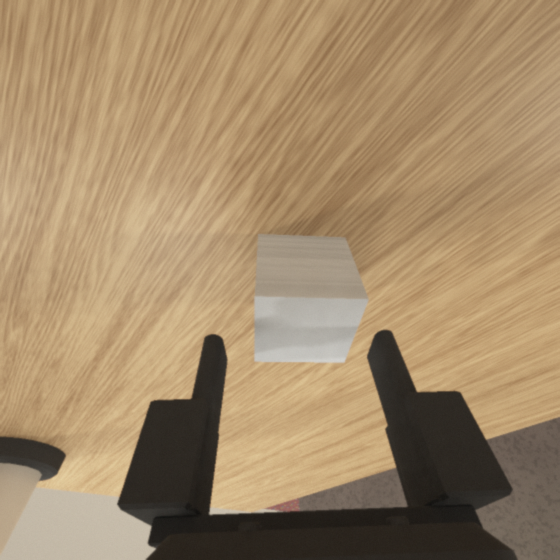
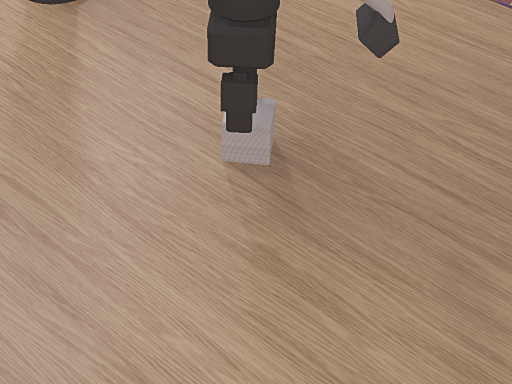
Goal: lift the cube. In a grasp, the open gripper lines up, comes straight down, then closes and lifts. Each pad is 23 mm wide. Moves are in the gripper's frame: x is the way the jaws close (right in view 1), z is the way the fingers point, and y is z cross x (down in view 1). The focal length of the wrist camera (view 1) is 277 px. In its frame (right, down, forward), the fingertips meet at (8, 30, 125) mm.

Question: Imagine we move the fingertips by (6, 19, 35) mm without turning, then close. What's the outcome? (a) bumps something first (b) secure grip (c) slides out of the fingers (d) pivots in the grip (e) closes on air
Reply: b

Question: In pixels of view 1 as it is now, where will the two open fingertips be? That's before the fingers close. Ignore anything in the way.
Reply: (247, 317) and (357, 314)

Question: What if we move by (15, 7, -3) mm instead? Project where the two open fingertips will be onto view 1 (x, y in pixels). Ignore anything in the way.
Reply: (260, 362) and (401, 358)

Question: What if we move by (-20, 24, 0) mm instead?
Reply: (192, 378) and (321, 374)
